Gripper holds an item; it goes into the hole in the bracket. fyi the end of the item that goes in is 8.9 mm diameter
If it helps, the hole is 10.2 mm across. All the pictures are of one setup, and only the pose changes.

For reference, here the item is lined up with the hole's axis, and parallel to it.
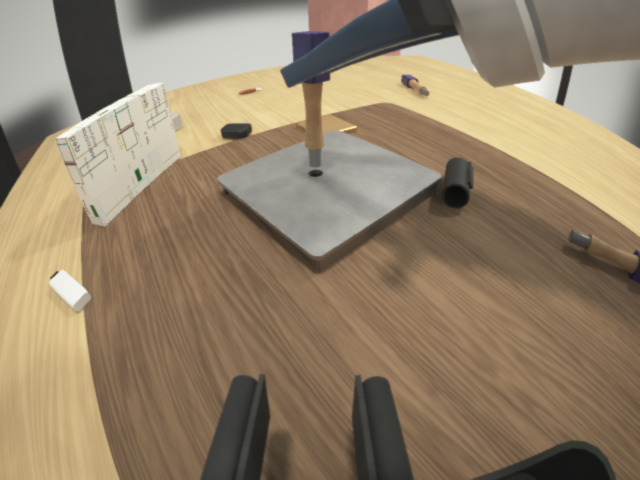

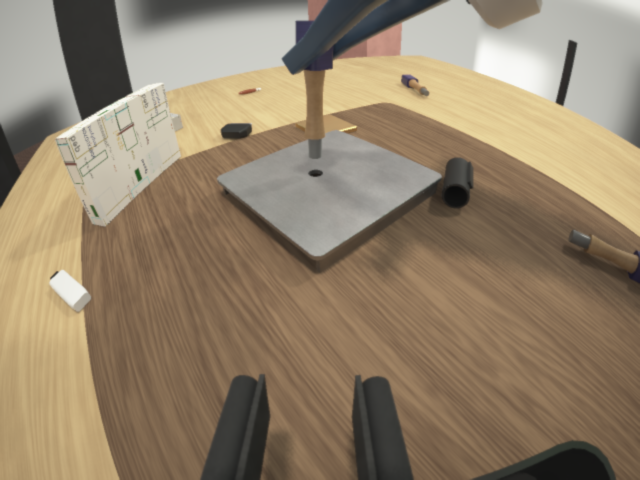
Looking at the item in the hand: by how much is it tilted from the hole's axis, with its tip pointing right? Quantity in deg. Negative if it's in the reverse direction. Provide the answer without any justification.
-2
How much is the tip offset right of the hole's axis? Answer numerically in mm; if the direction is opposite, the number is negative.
0.0
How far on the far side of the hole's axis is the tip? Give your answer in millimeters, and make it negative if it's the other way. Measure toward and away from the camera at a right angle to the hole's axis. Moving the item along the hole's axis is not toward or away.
-1.6

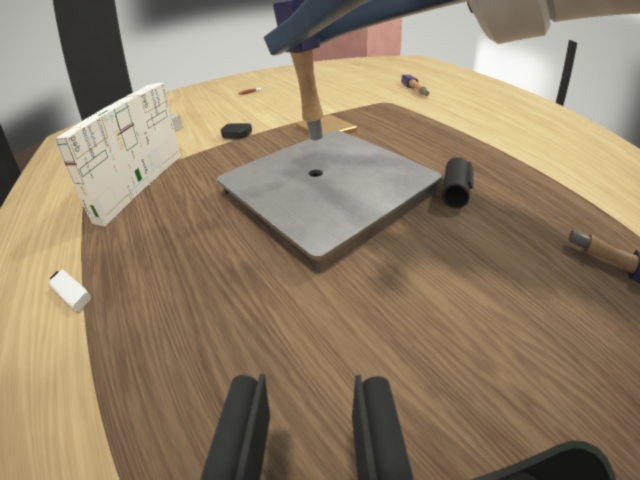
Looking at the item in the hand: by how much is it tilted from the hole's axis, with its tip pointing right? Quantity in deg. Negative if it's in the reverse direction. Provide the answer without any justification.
7
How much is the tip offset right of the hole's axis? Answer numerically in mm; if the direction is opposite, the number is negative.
1.4
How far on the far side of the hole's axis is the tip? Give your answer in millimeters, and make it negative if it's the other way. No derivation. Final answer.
-1.0

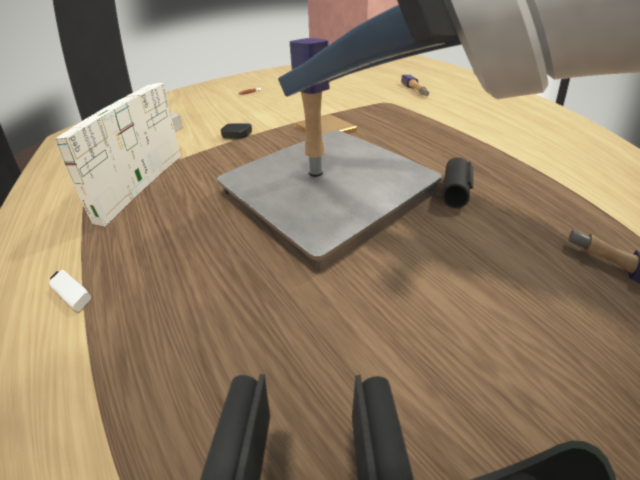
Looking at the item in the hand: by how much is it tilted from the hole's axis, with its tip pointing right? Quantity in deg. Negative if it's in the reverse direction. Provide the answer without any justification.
1
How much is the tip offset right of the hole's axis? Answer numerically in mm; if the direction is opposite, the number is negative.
0.2
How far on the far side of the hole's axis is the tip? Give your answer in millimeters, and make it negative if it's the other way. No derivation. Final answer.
-1.6

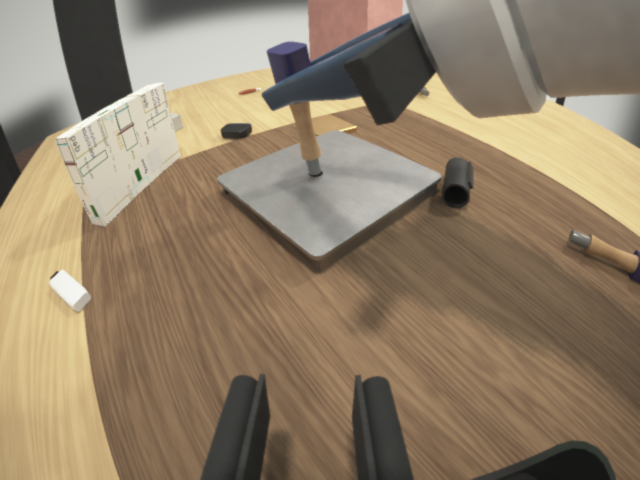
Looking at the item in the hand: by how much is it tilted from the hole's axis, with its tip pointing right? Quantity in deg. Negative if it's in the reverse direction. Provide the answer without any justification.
8
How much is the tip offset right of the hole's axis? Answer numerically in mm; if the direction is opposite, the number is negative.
-0.5
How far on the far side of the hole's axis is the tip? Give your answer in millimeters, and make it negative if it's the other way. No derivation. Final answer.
-2.2

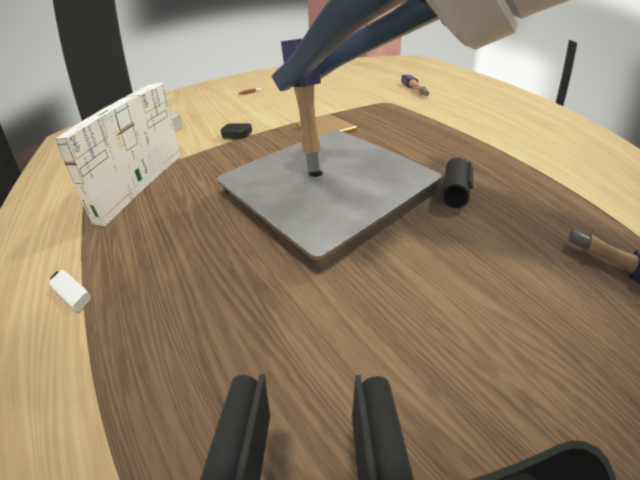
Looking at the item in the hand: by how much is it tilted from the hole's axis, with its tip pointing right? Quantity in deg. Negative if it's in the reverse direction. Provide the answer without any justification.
4
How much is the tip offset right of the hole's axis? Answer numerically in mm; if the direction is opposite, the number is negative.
-1.1
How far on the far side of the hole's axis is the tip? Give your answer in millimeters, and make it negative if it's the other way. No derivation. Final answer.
0.8

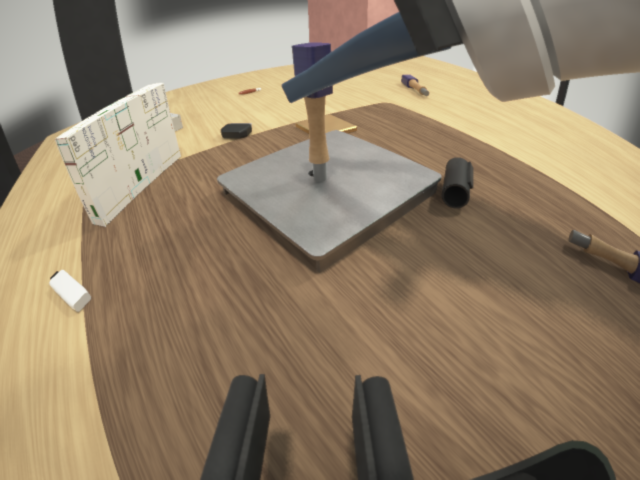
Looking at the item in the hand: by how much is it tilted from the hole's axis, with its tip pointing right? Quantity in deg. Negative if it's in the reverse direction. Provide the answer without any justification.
2
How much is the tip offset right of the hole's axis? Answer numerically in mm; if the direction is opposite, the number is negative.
3.1
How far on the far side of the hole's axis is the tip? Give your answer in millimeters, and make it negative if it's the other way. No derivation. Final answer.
-8.0

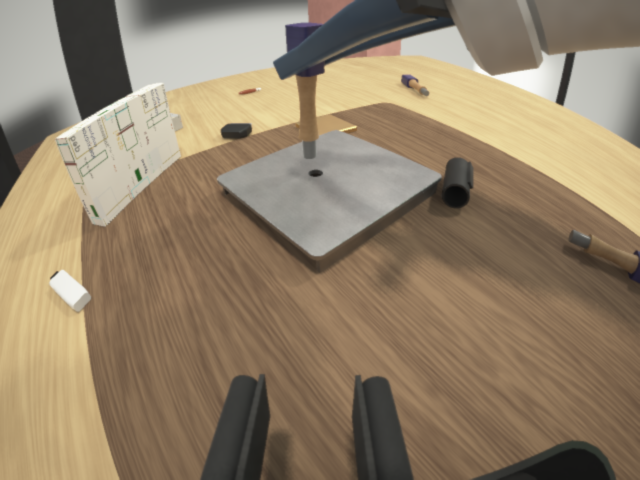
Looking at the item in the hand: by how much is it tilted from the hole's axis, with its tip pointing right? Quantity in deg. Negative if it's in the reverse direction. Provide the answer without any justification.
0
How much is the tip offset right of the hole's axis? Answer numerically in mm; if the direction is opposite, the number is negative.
-3.5
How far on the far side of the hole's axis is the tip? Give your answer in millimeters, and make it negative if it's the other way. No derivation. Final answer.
3.2
